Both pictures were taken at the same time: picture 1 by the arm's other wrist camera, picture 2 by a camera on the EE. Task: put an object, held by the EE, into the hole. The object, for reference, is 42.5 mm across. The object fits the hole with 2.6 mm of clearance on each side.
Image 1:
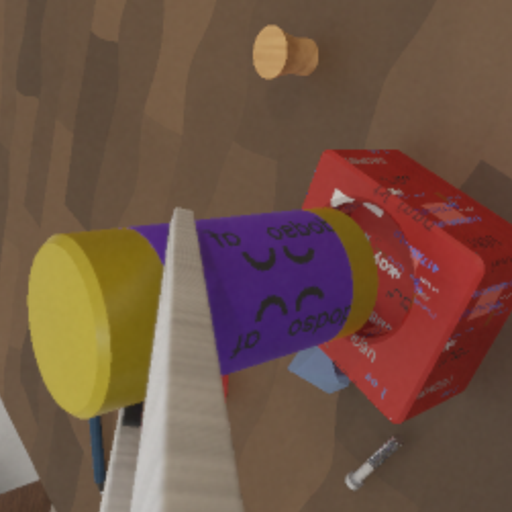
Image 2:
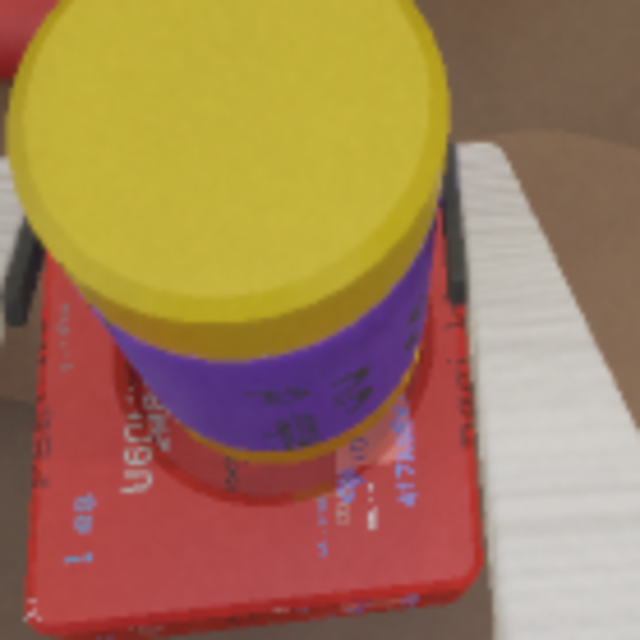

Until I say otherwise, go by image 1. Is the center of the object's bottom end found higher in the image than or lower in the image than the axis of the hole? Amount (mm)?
1 mm higher
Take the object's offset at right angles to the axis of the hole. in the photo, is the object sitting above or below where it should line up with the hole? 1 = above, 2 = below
1
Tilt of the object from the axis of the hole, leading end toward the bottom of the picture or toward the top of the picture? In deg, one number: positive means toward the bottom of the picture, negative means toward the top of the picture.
0
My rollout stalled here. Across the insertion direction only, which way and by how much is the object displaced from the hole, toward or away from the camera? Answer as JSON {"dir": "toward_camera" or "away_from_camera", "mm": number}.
{"dir": "toward_camera", "mm": 2}
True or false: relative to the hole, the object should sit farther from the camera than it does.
True
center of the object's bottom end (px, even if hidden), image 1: [331, 271]
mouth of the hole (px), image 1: [354, 270]
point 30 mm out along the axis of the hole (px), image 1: [290, 283]
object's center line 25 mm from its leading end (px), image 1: [274, 283]
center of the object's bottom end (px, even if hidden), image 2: [286, 322]
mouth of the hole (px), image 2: [276, 338]
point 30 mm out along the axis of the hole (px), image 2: [263, 291]
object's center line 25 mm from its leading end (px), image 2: [275, 279]
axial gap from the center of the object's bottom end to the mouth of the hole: 13 mm
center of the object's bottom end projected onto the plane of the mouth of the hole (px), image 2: [291, 341]
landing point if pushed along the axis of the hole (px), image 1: [358, 266]
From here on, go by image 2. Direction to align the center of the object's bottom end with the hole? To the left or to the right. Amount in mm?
2 mm left
